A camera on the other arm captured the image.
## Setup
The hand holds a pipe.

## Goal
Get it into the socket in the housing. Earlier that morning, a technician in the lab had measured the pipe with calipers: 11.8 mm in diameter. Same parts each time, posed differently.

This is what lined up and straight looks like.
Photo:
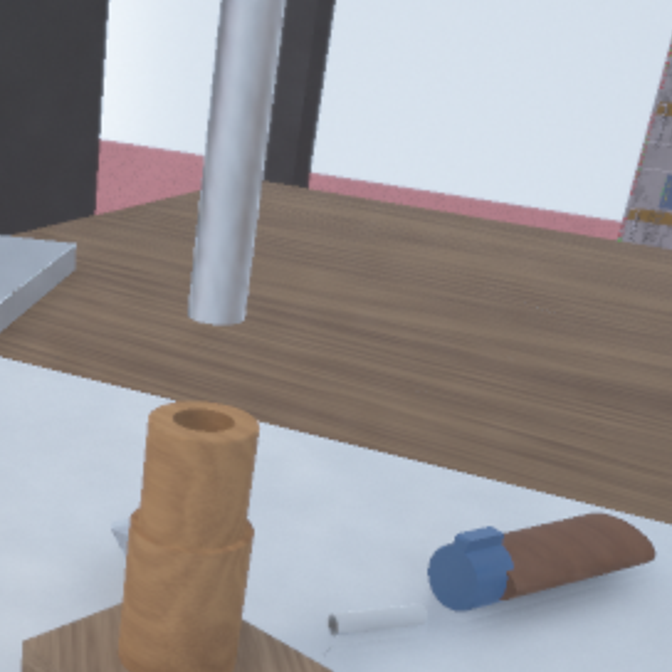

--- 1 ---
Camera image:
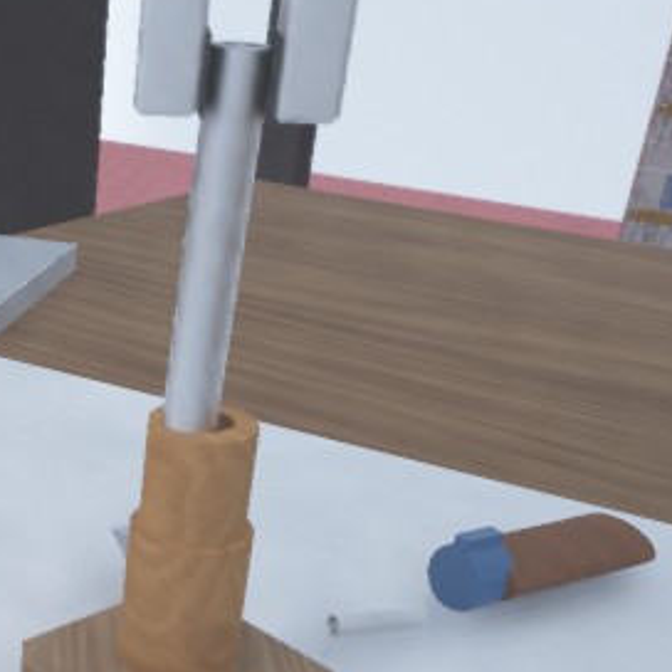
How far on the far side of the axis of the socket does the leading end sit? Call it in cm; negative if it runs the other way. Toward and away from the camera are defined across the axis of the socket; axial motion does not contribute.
-0.3

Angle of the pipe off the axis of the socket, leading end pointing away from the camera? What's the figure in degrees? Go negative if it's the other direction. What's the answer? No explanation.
0.9

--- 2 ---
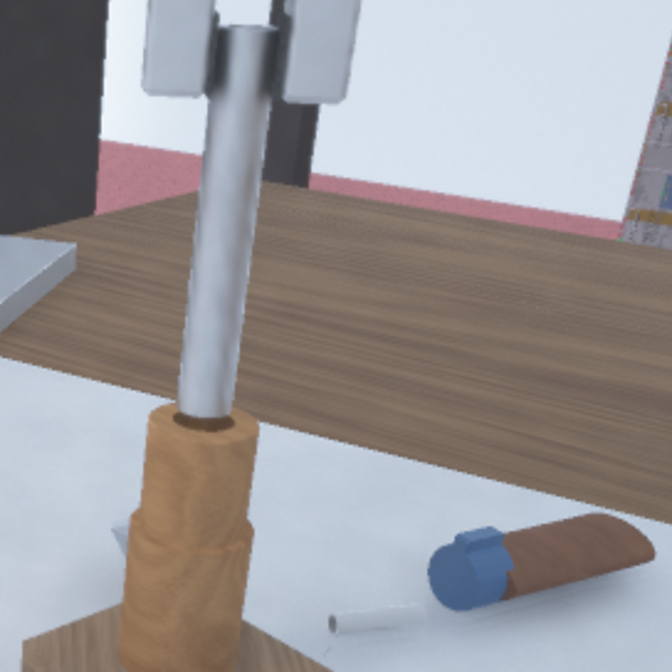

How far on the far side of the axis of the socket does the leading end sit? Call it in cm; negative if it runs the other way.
-0.1

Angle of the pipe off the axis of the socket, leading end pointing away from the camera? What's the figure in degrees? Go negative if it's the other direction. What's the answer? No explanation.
0.1

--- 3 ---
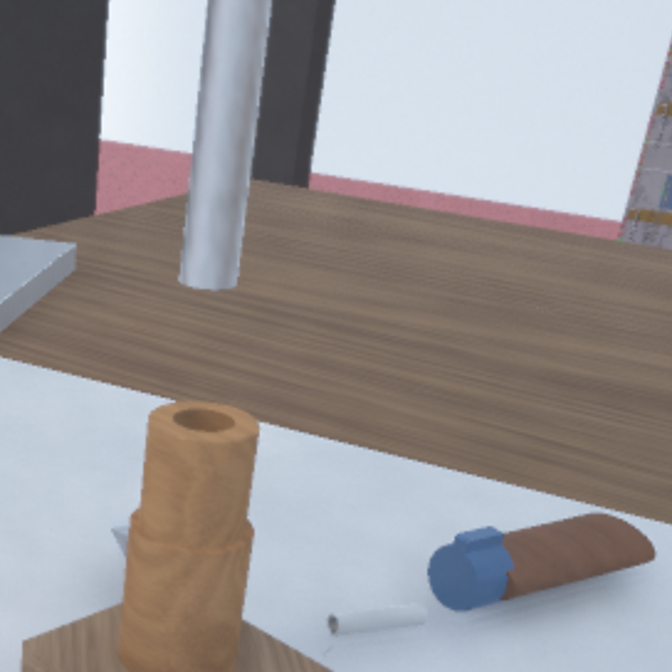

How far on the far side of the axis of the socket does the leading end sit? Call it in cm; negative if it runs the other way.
0.1

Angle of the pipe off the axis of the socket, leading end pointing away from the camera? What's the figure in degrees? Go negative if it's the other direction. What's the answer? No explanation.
0.0

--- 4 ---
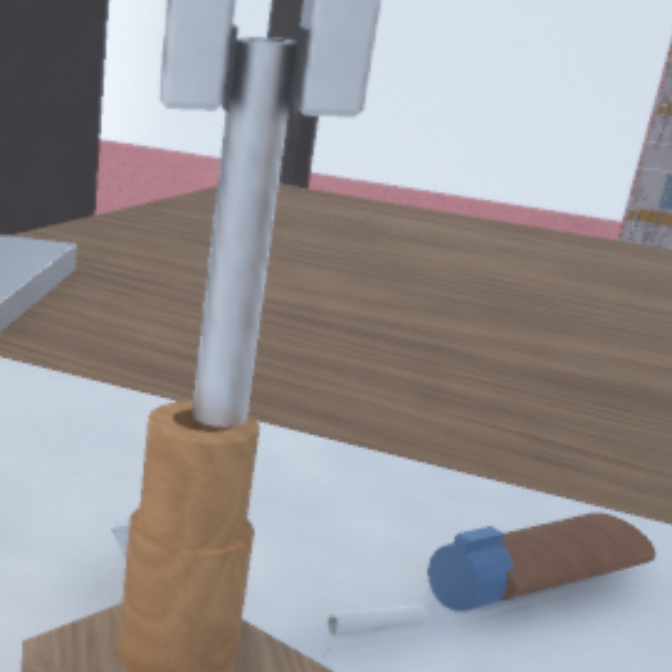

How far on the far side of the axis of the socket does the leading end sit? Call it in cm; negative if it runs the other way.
0.1

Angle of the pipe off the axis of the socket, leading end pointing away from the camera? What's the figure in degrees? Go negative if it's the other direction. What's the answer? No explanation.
0.0

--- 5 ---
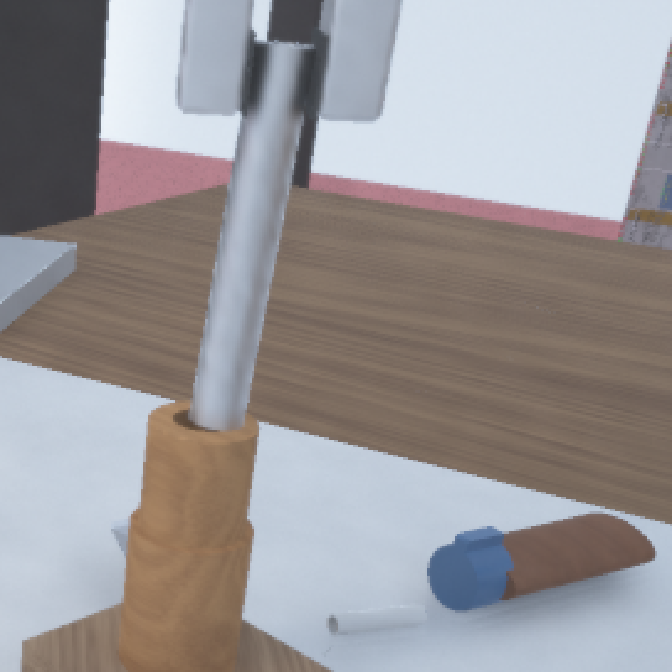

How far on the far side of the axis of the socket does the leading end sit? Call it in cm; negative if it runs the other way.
-0.1

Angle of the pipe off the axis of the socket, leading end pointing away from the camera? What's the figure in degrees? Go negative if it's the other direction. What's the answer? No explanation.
-1.7
